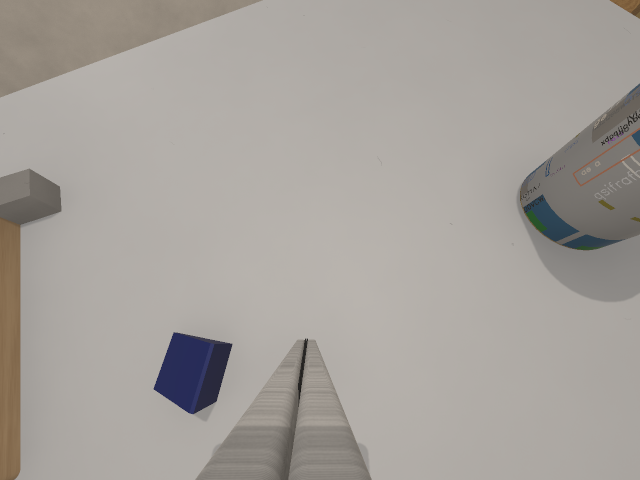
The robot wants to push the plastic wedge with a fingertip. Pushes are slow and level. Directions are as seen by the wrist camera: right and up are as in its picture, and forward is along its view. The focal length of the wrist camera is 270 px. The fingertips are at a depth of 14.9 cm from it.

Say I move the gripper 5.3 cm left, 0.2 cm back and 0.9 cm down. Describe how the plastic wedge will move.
It slides along with almost no turn.

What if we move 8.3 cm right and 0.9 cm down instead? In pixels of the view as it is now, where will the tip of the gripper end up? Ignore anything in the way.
[456, 366]
